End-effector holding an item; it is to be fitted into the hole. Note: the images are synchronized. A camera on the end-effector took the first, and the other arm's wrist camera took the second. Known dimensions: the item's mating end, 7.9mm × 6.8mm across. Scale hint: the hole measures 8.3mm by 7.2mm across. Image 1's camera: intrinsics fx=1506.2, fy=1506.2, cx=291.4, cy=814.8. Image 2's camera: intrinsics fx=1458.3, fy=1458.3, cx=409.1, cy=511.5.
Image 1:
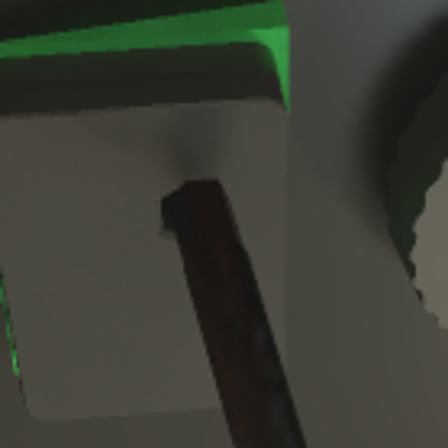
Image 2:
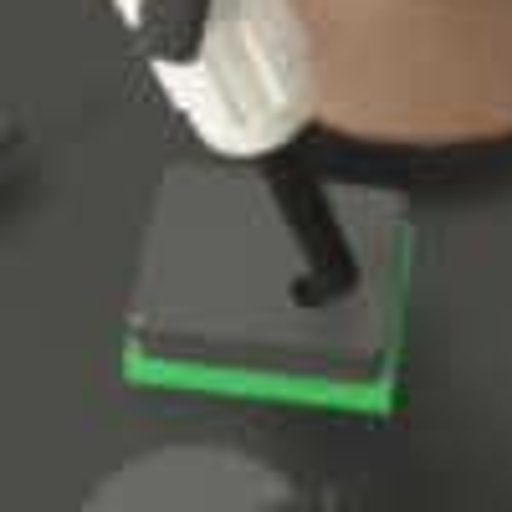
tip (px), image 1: [197, 198]
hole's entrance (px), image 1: [191, 215]
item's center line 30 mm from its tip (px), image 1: [258, 408]
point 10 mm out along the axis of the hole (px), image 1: [199, 268]
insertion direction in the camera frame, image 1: [-0.13, -0.84, 0.53]
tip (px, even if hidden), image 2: [340, 280]
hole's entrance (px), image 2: [312, 287]
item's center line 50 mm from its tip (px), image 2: [259, 111]
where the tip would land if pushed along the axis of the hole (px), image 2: [340, 293]
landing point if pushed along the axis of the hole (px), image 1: [193, 177]

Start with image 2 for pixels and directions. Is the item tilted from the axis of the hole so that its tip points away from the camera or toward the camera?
away

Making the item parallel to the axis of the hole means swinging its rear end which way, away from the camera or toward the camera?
away

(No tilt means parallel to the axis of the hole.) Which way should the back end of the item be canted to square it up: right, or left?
It should be canted right.

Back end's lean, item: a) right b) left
b

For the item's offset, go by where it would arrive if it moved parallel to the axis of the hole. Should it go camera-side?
No.

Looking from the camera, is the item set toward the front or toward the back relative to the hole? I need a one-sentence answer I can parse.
It is set toward the front.

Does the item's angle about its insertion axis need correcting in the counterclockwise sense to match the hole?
No.

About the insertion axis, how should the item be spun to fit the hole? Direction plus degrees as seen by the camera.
CW 21°
